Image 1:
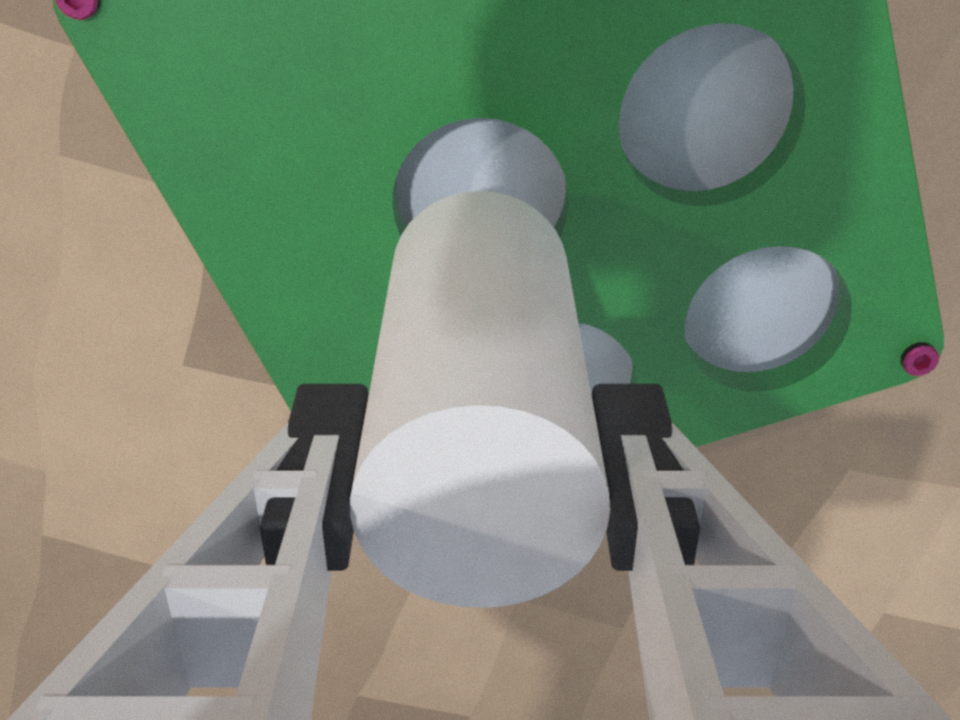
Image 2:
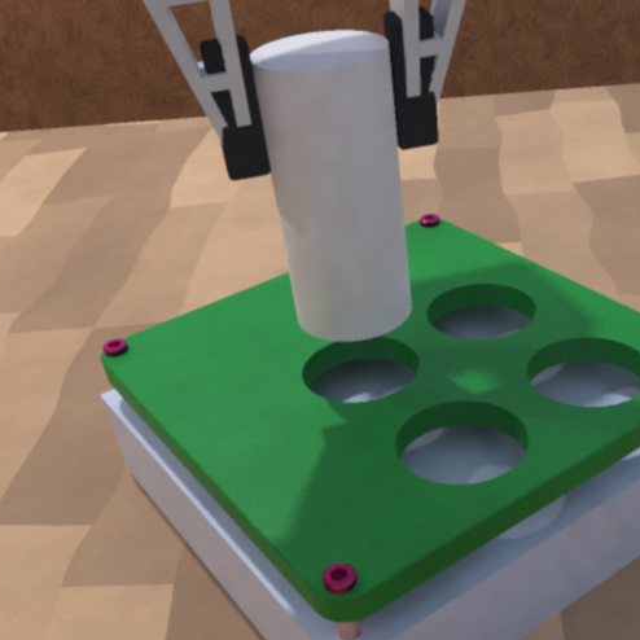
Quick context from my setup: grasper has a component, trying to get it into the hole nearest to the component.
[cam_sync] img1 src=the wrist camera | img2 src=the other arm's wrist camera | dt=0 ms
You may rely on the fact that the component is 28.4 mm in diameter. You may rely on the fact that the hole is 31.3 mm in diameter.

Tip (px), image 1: [479, 273]
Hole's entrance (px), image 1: [480, 205]
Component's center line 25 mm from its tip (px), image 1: [479, 351]
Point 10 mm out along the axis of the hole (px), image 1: [480, 227]
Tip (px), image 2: [354, 310]
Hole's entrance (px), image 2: [360, 367]
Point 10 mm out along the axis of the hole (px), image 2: [356, 335]
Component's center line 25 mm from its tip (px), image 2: [341, 214]
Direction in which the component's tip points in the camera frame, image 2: [0.08, 0.76, 0.65]
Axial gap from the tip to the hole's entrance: 19 mm
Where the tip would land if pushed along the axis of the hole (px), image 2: [363, 375]
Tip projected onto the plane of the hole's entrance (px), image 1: [479, 226]
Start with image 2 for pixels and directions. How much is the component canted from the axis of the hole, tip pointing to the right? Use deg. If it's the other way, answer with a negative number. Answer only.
0
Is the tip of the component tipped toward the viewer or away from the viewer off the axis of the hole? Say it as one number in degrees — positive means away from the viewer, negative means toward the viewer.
0
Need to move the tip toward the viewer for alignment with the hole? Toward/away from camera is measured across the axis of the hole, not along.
No
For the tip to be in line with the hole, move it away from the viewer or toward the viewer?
Away
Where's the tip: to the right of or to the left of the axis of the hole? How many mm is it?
Right, 1 mm
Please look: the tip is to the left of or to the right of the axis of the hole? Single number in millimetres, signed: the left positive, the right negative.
-1
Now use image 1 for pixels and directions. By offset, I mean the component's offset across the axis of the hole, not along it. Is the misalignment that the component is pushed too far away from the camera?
Yes
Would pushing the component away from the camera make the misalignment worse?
Yes
